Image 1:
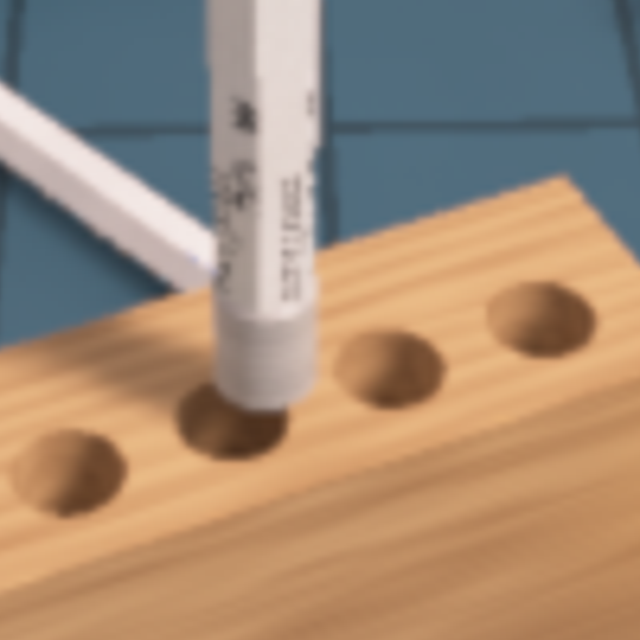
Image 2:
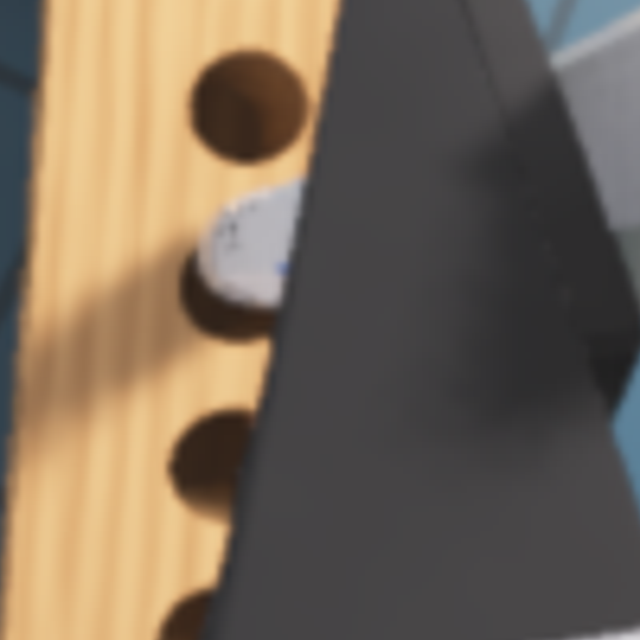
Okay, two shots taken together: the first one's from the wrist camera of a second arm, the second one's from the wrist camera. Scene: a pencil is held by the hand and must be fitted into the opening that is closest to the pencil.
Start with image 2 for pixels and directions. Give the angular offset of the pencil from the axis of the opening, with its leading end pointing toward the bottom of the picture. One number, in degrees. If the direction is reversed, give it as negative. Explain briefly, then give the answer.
Leading end at (253,249)
50 mm back along its center line: (340,233)
If it were straight, that would be at (355,232)
The difference has a component of 0.6 px toward the top of the picture
At about 14.15 px/mm, that's 0.6 / 14.15 = 0.0 mm
Its tail end leans asin(0.0 / 50) = 0° that way
Answer: 0

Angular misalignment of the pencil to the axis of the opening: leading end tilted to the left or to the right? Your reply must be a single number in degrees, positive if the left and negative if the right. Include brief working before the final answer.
Leading end at (253,249)
50 mm back along its center line: (340,233)
If it were straight, that would be at (355,232)
The difference has a component of 15.5 px to the left
At about 14.79 px/mm, that's 15.5 / 14.79 = 1.0 mm
Its tail end leans asin(1.0 / 50) = 1° that way, so its leading end points to the right
Answer: -1

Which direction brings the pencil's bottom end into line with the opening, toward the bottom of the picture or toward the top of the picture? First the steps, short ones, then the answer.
Leading end at (253,249), opening at (241,286)
Gap along the axis ≈ 4.7 mm
Pushed straight in, it lands at (246,250)
Its miss has a component of 35.1 px toward the top of the picture
Scale that way ≈ 9.82 px/mm
Offset = 35.1 / 9.82 = 3.6 mm
Answer: Down

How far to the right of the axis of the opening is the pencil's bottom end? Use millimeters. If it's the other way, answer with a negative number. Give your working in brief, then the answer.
Leading end at (253,249), opening at (241,286)
Gap along the axis ≈ 4.7 mm
Pushed straight in, it lands at (246,250)
Its miss has a component of 6.5 px to the right
Scale that way ≈ 10.41 px/mm
Offset = 6.5 / 10.41 = 0.6 mm
Answer: 0.6

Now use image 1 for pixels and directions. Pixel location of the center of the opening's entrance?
(232,419)

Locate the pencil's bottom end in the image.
(265,380)

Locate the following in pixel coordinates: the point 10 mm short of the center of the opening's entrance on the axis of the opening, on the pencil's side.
(231,351)

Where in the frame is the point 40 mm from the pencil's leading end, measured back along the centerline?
(263,67)

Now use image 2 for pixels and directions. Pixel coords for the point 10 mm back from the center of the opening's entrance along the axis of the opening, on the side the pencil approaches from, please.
(255,286)

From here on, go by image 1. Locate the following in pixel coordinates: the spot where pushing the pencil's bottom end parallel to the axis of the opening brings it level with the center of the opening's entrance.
(265,411)
